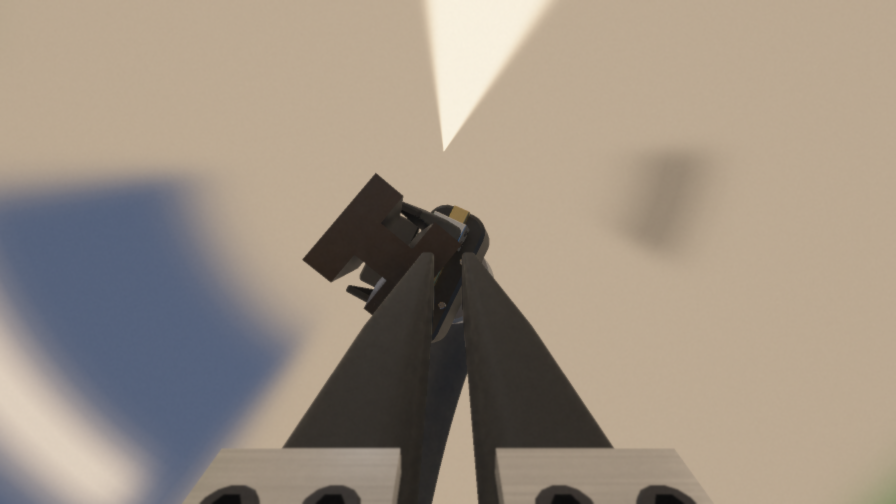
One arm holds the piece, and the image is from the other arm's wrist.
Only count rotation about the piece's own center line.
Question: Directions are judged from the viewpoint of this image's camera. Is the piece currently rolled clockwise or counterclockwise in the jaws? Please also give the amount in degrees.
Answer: clockwise, 13°
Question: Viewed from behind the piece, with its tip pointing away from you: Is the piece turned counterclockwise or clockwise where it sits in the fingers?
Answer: counterclockwise
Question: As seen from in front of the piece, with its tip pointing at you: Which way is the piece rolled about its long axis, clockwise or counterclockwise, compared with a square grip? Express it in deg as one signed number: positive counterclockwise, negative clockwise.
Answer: -13
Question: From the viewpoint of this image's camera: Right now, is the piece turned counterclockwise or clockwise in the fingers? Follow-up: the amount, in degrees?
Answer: clockwise, 13°
